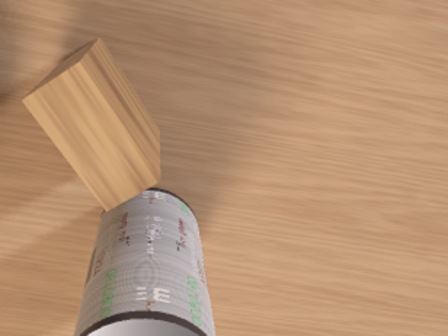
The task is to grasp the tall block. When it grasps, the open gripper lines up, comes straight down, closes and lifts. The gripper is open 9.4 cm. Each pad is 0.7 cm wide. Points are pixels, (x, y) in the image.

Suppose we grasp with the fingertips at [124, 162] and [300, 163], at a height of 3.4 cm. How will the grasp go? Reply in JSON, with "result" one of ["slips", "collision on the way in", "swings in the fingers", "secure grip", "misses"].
{"result": "collision on the way in"}
